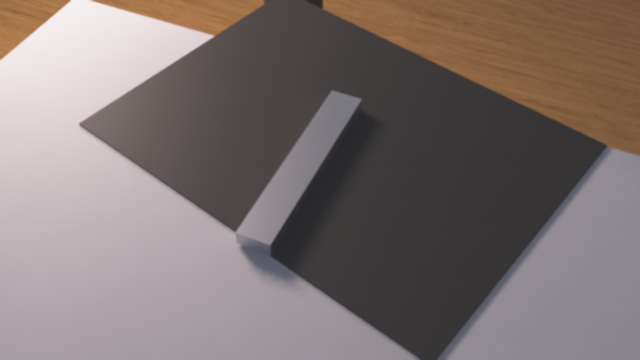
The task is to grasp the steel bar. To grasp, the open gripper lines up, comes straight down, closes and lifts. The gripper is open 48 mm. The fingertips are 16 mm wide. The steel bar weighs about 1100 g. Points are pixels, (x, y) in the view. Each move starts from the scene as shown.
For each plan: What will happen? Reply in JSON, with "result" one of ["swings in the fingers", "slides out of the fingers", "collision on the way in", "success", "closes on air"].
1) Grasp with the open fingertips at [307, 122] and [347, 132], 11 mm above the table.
{"result": "swings in the fingers"}
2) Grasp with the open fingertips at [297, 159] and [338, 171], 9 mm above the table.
{"result": "collision on the way in"}
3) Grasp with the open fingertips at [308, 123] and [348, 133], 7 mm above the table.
{"result": "swings in the fingers"}
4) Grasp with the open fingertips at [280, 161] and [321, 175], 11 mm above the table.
{"result": "success"}
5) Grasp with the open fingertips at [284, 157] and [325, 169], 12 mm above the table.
{"result": "success"}
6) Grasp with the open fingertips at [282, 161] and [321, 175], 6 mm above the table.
{"result": "success"}
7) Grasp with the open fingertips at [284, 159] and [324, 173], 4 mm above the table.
{"result": "success"}
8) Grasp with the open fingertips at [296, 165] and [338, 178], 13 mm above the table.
{"result": "collision on the way in"}
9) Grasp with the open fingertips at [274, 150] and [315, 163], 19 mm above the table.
{"result": "closes on air"}
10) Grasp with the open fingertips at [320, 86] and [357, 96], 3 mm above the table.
{"result": "closes on air"}
